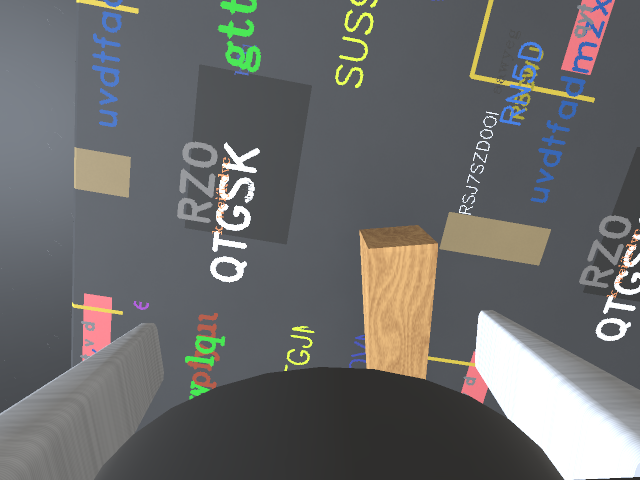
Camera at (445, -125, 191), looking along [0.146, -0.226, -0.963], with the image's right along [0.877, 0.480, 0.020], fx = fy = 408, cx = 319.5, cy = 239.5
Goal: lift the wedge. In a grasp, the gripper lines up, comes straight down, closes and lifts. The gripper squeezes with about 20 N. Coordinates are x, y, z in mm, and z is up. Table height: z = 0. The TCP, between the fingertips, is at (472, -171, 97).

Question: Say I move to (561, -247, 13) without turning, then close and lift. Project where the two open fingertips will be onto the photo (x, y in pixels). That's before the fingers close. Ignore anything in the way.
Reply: (318, 448) and (470, 442)

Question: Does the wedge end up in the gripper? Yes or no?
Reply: No

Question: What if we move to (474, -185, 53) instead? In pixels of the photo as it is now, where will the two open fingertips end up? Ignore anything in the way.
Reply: (192, 317) and (412, 309)

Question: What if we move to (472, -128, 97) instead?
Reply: (234, 202) and (582, 190)

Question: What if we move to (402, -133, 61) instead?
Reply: (32, 82) and (307, 74)

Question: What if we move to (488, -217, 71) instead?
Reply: (179, 431) and (411, 422)
